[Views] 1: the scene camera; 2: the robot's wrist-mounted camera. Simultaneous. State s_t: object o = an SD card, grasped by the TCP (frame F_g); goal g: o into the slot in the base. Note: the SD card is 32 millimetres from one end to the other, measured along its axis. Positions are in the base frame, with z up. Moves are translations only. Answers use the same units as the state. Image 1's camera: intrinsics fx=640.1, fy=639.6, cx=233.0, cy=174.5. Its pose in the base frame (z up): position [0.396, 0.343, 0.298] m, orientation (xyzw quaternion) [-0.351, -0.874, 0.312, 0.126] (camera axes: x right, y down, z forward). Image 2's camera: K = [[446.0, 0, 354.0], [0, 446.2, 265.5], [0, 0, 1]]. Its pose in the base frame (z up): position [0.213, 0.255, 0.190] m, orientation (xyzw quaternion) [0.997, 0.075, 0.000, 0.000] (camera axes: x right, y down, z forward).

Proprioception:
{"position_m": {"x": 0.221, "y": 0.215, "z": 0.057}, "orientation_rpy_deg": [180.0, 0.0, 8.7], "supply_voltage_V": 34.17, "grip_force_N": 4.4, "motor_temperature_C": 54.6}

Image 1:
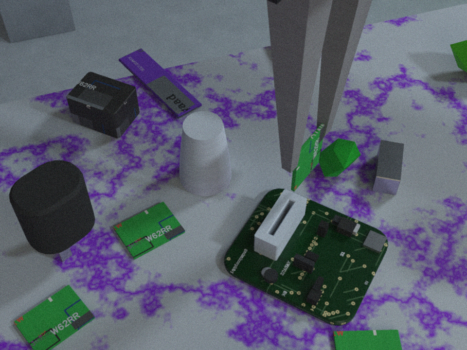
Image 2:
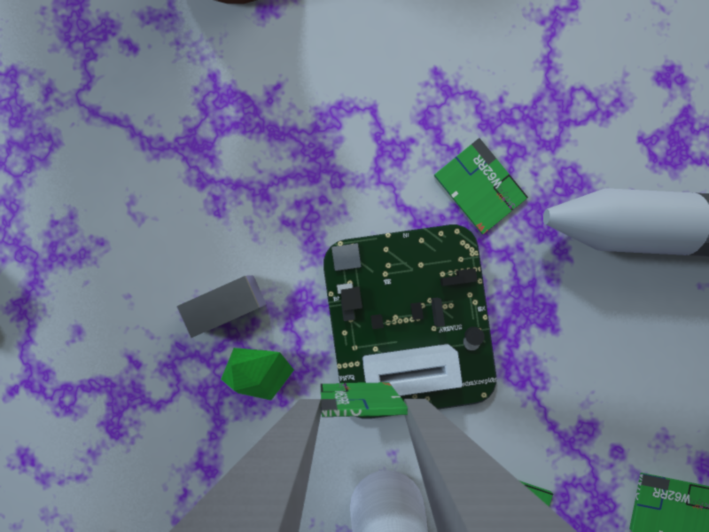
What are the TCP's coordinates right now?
{"x": 0.221, "y": 0.215, "z": 0.057}
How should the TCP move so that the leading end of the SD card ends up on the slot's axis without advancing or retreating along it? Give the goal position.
{"x": 0.242, "y": 0.219, "z": 0.057}
